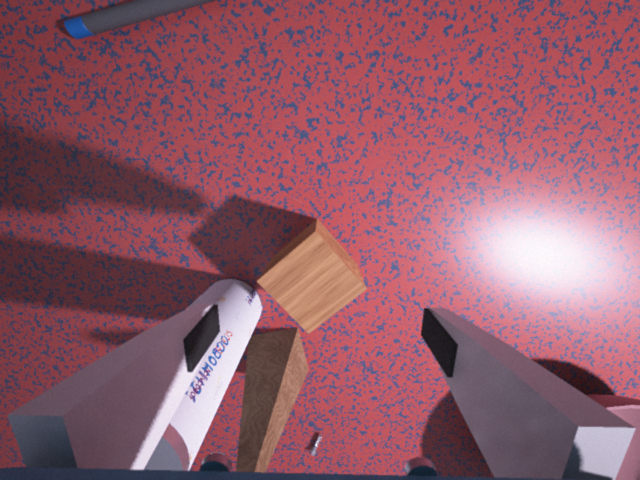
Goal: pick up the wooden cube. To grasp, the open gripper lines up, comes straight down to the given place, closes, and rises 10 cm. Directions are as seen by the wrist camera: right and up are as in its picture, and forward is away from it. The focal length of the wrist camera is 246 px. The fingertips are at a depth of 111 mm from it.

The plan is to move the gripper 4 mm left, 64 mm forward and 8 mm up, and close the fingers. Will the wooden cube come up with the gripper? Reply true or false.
true
